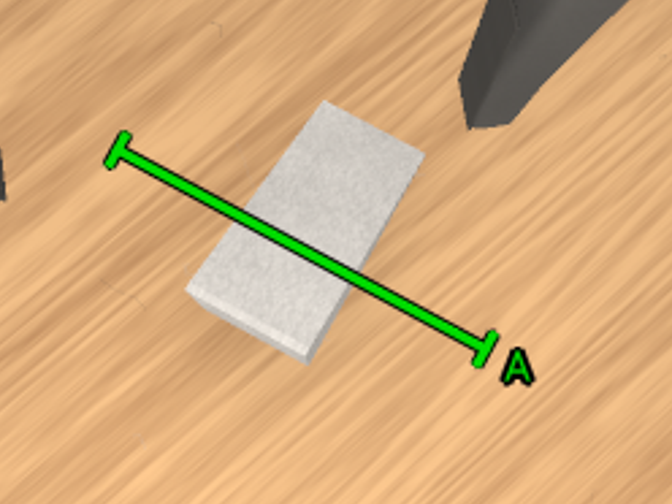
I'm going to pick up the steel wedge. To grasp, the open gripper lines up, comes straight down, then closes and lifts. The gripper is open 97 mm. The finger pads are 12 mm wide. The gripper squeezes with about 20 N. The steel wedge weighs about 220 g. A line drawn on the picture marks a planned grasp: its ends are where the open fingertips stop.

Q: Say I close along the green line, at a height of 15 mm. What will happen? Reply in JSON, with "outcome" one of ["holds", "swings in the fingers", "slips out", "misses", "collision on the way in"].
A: {"outcome": "holds"}
